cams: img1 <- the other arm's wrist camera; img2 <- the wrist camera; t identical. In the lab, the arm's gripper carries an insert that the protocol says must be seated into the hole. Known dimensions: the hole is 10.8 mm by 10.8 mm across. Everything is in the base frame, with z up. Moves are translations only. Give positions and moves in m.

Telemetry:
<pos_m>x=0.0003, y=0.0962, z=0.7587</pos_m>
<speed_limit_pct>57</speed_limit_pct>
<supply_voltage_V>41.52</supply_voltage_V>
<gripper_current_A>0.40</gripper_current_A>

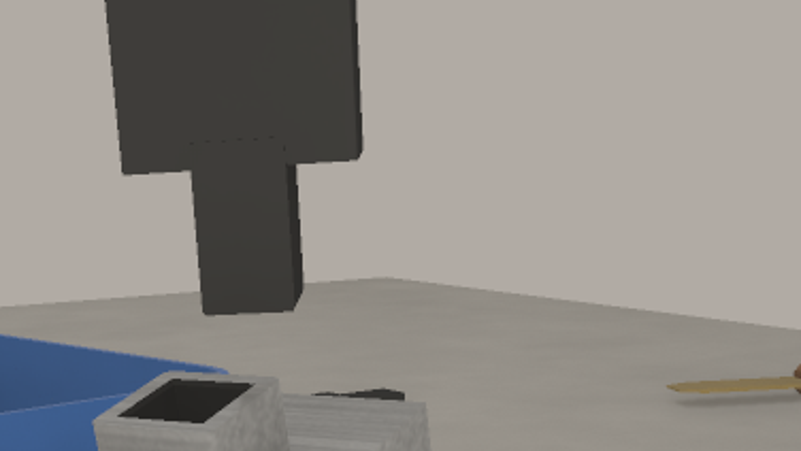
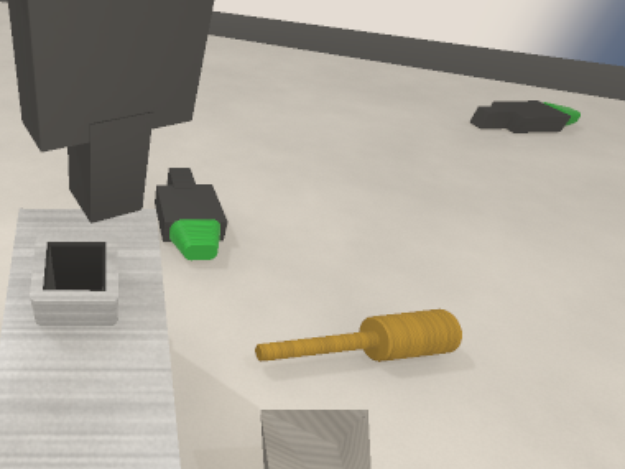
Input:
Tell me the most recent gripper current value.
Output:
0.40 A
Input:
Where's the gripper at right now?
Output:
x=0.0003, y=0.0962, z=0.7587
